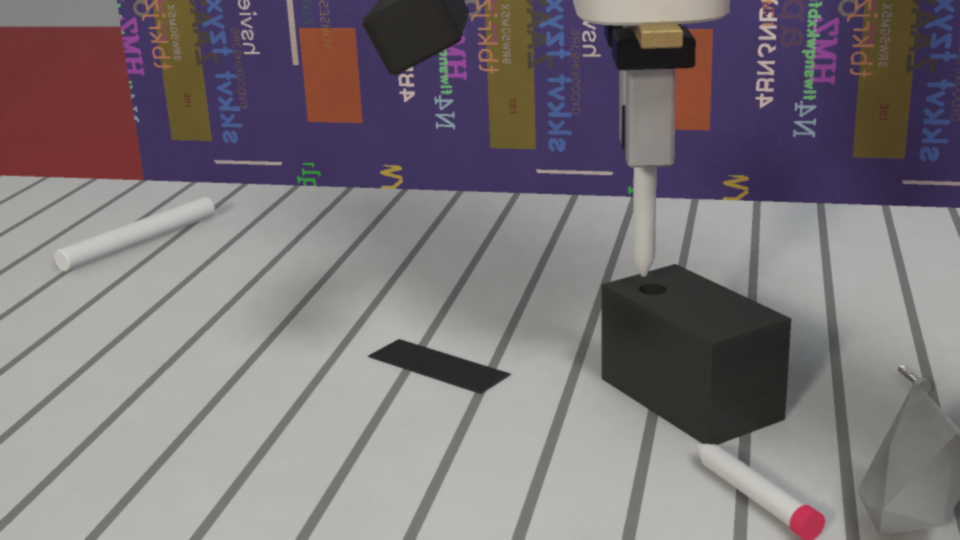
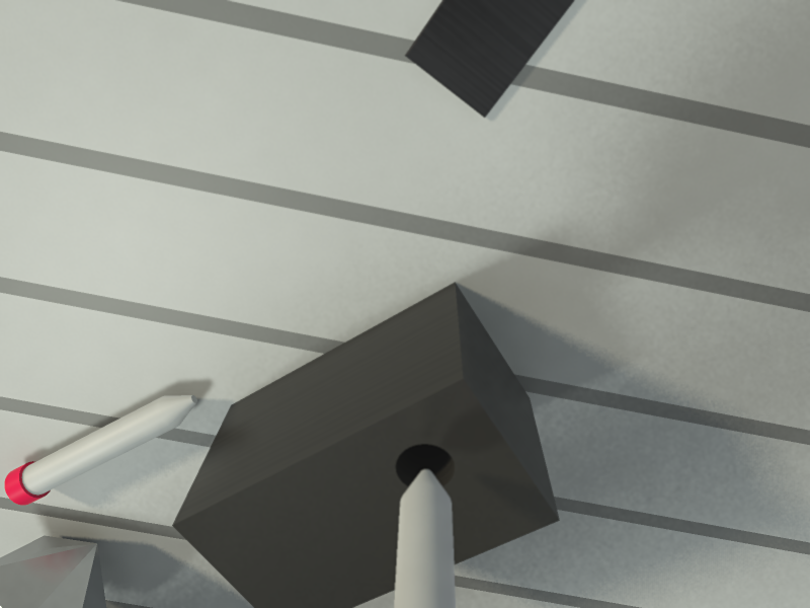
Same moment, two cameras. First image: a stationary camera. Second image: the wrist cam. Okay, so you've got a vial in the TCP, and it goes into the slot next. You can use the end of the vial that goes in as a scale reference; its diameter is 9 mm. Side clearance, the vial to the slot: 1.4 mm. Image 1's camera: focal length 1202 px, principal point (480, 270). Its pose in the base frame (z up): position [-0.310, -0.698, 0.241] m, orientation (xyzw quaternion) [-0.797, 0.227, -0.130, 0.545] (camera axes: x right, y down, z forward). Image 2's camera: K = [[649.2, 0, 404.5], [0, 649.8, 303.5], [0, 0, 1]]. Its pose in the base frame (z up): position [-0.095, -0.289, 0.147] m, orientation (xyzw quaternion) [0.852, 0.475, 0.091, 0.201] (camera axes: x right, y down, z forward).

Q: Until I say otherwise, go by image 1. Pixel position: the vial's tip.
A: (643, 275)
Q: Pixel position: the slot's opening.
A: (652, 289)
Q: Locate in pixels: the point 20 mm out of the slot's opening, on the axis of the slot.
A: (653, 244)
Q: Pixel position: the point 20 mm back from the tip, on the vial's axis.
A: (644, 230)
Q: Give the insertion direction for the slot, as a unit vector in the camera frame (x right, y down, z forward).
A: [0.04, 0.93, 0.37]
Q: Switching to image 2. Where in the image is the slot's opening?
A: (425, 467)
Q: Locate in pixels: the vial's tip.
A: (426, 474)
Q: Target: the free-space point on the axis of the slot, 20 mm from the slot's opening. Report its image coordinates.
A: (424, 545)
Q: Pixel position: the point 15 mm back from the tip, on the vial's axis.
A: (425, 534)
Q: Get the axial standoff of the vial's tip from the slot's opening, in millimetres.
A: 6
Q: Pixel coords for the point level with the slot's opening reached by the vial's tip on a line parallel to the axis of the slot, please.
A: (426, 453)
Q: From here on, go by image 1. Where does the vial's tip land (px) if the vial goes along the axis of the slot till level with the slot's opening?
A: (643, 289)
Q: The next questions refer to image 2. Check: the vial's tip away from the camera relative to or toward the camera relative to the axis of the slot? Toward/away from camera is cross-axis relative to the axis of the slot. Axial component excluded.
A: toward
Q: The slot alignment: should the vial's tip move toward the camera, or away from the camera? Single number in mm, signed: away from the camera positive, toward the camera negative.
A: 4
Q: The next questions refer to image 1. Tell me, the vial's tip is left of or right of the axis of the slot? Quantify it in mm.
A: 4 mm left
